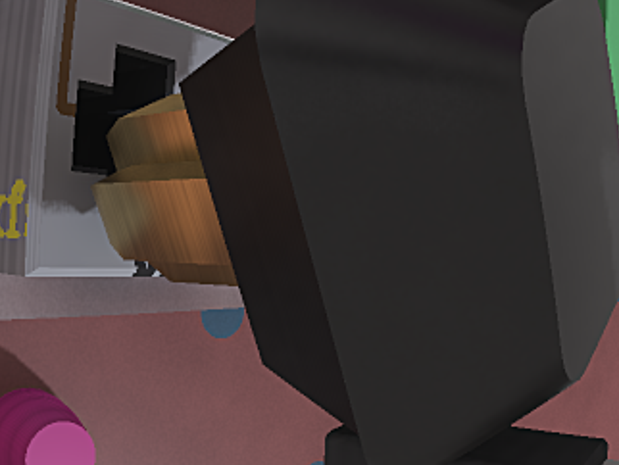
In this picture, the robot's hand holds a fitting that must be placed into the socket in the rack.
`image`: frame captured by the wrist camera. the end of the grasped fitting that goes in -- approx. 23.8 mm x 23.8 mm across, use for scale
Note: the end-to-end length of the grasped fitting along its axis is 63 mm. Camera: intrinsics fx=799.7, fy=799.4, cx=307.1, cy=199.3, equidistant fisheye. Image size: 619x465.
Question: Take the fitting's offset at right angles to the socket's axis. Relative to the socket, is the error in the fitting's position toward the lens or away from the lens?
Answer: Toward the lens
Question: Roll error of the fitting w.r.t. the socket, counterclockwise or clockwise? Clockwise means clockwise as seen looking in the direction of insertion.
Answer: counterclockwise
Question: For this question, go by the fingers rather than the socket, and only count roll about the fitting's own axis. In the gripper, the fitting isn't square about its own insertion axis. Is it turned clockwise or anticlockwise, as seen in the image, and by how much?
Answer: anticlockwise, 22.2°
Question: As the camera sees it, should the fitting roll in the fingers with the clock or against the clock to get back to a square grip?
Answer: with the clock
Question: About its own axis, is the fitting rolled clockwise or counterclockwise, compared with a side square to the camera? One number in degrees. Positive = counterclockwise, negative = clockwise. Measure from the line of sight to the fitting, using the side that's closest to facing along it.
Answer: 20.5
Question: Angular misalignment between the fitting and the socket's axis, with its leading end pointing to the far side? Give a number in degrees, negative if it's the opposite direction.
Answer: 1.3
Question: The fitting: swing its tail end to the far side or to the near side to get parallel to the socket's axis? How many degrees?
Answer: far side, 1.3°
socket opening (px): (141,136)
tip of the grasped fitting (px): (147,188)
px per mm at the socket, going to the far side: 4.8
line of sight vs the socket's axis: 43.8°
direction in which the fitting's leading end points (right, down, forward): [-0.81, 0.02, 0.58]
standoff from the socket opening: 4.8 mm
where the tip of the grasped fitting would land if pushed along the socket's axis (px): (124,188)
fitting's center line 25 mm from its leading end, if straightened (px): (289,188)
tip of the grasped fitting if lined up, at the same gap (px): (163,135)
